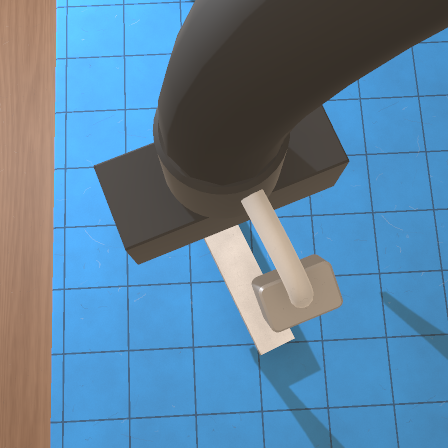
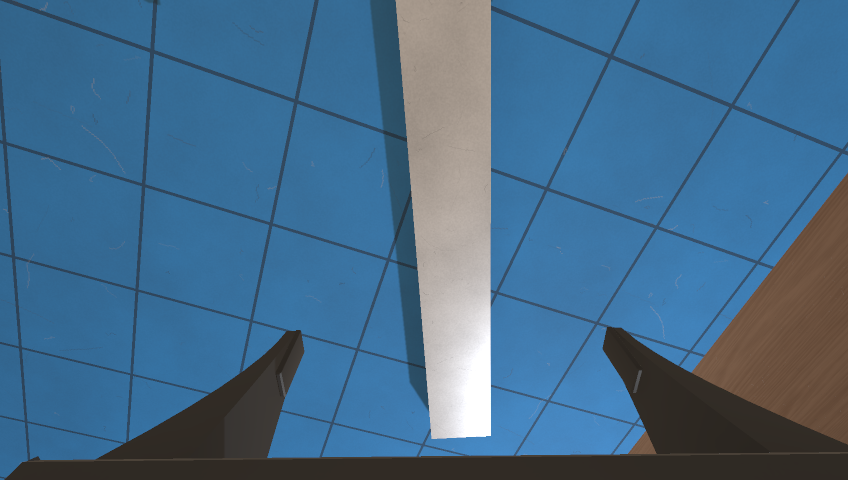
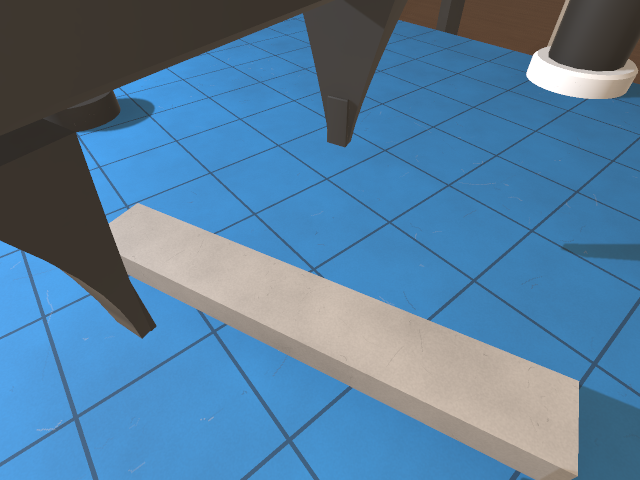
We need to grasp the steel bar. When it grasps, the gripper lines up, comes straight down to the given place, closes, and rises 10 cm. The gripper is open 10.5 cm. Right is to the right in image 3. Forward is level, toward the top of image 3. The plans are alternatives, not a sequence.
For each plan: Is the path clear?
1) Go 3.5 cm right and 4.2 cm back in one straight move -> Yes.
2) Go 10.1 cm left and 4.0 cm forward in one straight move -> Yes.
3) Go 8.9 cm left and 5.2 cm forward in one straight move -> Yes.
